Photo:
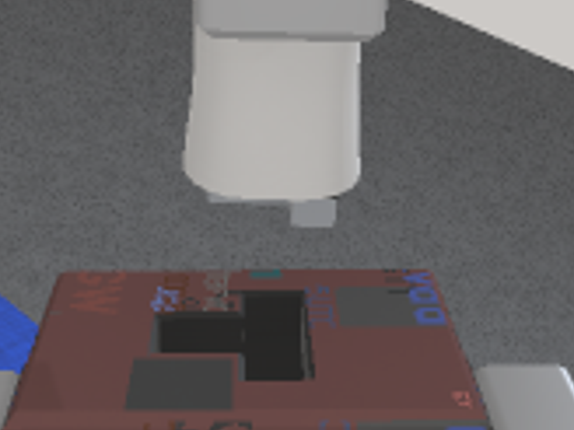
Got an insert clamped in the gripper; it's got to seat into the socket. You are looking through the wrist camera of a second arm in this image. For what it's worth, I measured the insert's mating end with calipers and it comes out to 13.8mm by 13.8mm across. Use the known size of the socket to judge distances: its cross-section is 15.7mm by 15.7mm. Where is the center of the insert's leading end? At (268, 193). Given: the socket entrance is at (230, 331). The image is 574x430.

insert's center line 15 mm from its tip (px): (274, 73)
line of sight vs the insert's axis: 58.7°
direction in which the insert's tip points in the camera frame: [-0.03, 0.92, 0.38]
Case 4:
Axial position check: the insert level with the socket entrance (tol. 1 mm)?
no
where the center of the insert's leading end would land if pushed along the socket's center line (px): (268, 275)
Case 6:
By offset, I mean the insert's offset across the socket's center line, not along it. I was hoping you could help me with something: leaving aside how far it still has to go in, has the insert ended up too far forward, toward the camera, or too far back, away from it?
back
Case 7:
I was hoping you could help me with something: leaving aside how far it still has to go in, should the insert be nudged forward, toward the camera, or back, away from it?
forward
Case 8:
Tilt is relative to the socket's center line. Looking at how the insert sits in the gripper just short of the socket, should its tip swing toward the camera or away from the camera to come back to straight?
Its tip should swing 6.3° toward the camera.
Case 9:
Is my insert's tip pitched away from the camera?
Yes.
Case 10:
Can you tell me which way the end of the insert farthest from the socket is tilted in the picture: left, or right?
Right
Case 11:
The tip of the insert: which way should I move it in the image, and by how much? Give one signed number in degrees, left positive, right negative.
-2.4°
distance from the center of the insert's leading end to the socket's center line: 12.2 mm
